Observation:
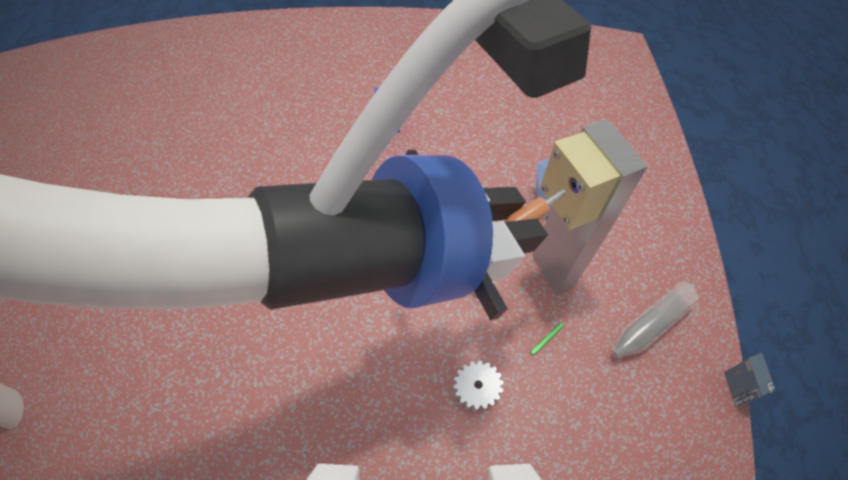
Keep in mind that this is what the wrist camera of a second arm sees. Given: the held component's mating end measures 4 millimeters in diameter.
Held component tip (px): (564, 191)
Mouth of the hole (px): (574, 185)
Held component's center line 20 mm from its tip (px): (540, 207)
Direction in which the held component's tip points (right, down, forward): [0.81, -0.50, 0.30]
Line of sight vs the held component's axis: 55 degrees
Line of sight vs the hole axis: 58 degrees
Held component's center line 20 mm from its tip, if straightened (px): (536, 202)
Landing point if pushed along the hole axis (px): (572, 188)
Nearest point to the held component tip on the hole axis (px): (566, 188)

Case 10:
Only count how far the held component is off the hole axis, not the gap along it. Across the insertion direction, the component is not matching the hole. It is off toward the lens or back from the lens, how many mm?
Back from the lens, 3.4 mm.

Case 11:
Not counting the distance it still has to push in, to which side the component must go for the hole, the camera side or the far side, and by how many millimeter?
To the camera side, 3.4 mm.

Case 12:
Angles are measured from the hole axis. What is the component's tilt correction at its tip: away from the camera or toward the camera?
The tip needs 5° toward the camera.

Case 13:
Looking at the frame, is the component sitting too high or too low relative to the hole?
Too low

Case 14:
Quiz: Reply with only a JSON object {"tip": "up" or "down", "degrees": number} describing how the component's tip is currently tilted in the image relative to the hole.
{"tip": "up", "degrees": 10}

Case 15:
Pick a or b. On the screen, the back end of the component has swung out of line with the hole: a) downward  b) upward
a
